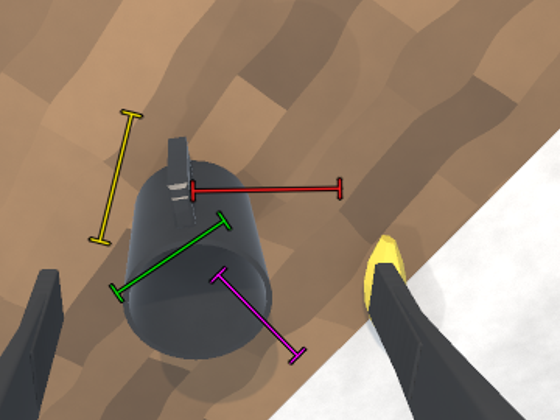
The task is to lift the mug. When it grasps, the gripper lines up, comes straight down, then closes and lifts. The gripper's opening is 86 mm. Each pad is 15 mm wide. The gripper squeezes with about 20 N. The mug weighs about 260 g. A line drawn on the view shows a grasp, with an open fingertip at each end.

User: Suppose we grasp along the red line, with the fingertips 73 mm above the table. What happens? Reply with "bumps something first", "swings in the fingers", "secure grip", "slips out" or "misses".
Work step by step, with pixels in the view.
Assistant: Open fingertips: (192, 191) and (339, 188)
Way in: a finger hits the mug at (185, 215).
Answer: bumps something first
